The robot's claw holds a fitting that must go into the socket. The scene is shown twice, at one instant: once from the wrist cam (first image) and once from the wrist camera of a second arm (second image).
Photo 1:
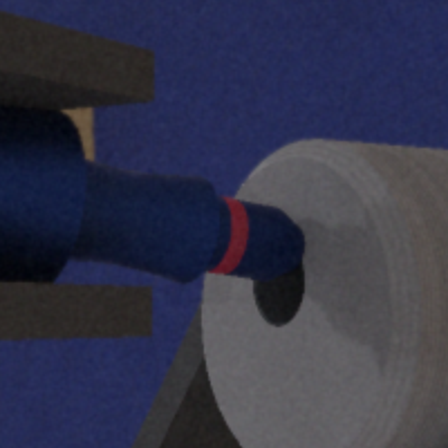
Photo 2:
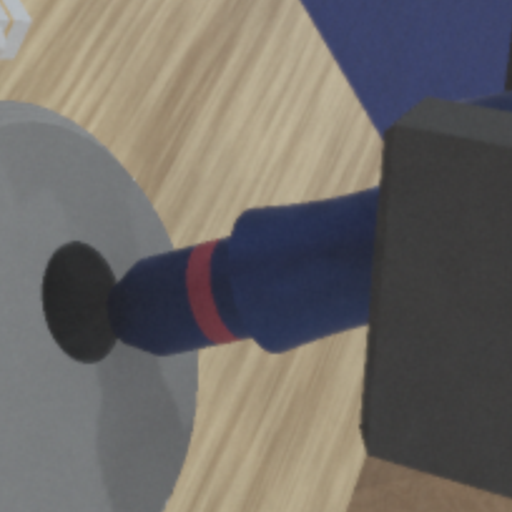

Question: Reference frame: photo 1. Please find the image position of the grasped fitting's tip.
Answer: (290, 248)

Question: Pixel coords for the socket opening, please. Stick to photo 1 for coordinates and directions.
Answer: (278, 282)

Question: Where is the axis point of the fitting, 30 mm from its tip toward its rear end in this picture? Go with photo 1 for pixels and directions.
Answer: (26, 200)

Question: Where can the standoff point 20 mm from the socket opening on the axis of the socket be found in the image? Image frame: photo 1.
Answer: (110, 279)

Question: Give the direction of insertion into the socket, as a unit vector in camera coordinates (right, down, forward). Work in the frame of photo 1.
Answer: [0.86, 0.00, 0.52]

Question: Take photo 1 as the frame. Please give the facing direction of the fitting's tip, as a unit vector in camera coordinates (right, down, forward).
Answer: [0.85, 0.11, 0.51]

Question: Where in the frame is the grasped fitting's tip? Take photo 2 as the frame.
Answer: (124, 314)

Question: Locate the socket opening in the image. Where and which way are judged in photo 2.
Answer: (82, 302)

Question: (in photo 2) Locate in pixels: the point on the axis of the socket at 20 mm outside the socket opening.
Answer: (310, 259)

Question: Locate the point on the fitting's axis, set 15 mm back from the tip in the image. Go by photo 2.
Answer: (299, 273)

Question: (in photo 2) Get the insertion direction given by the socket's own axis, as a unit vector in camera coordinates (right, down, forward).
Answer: [-0.74, 0.04, 0.67]

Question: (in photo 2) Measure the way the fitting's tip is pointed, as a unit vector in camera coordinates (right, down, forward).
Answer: [-0.80, 0.11, 0.60]

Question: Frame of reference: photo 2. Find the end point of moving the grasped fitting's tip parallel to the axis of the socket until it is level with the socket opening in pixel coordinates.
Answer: (120, 315)

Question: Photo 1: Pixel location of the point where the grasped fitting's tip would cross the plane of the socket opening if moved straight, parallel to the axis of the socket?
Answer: (294, 248)

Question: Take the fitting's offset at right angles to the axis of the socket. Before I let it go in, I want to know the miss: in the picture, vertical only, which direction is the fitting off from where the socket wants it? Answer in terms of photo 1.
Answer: Up

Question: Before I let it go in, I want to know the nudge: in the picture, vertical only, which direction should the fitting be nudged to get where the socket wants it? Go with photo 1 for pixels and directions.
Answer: Down

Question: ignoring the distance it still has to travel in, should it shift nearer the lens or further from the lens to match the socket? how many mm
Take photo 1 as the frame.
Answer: further from the lens, 2.6 mm

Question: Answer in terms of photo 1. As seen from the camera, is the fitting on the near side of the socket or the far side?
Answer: near

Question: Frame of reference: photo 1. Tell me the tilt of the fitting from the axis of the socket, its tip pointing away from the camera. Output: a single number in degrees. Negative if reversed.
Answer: -1

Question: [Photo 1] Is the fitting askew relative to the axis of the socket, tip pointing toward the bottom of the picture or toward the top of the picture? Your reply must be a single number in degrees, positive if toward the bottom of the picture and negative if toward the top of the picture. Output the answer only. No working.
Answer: +7

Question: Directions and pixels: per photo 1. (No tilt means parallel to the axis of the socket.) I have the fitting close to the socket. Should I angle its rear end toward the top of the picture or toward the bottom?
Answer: Bottom

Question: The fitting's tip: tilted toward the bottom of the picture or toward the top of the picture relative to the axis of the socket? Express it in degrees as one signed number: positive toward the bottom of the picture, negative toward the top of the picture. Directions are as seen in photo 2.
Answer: +3

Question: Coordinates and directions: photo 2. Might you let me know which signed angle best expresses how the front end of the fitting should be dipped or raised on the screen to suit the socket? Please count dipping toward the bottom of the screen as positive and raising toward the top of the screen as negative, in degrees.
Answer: -3°
